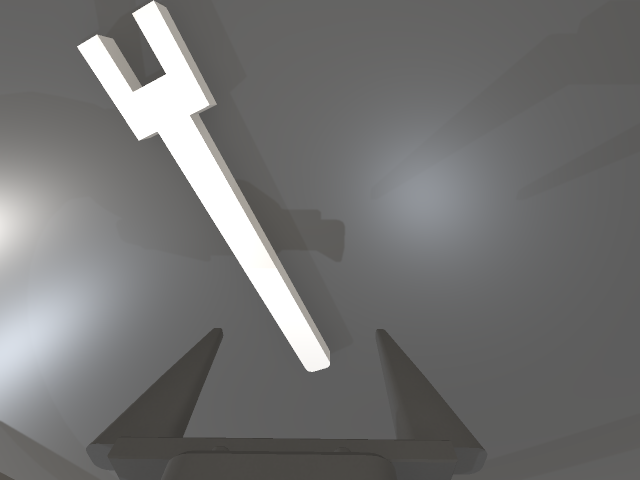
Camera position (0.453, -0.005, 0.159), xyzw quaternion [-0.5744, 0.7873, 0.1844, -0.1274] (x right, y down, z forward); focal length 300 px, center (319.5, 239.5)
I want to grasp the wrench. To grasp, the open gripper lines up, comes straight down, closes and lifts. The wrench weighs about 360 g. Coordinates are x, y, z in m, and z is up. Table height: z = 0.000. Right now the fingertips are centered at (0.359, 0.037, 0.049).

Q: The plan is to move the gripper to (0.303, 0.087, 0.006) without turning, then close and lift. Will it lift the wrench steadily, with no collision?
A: No.

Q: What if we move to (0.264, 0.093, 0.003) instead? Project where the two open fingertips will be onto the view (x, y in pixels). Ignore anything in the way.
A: (229, 394) and (323, 395)

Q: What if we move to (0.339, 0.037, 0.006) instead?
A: (257, 306) and (372, 307)

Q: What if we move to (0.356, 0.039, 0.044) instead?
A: (224, 330) and (371, 331)
